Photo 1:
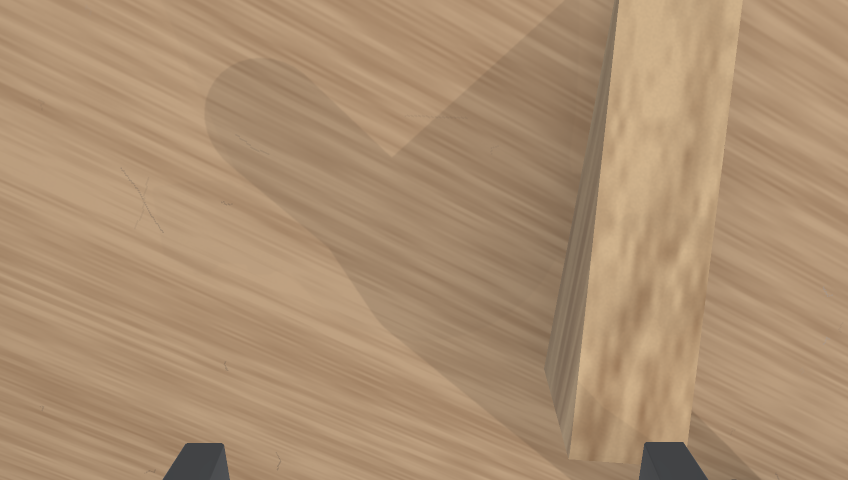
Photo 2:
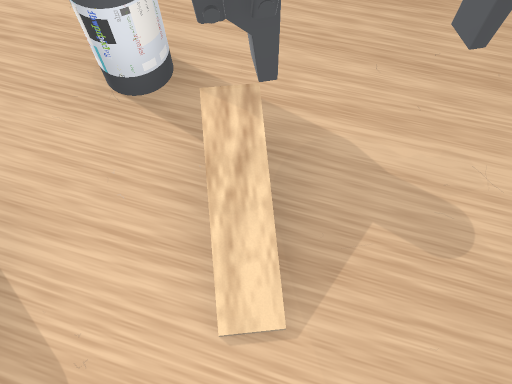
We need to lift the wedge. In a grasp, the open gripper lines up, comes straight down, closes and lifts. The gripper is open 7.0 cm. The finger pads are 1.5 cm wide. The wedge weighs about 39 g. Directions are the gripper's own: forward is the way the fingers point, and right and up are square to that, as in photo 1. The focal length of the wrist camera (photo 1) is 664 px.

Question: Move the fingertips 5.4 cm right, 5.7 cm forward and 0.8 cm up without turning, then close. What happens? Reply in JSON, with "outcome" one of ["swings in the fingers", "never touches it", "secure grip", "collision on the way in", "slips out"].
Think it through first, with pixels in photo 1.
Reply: Open fingertips: (509, 282) and (797, 280)
Their height above the table: 2.2 cm
Way in: clear.
The fingers overlap it by 0.5 cm from their tips.
Width at the pads: 2.9 cm
Once gripped, the pads press on it about 10° from head-on.
Weight: about 39 g
Center of mass: (630, 278), 0.4 cm horizontally from the middle of where it's gripped
The pads can hold that.
Answer: {"outcome": "secure grip"}
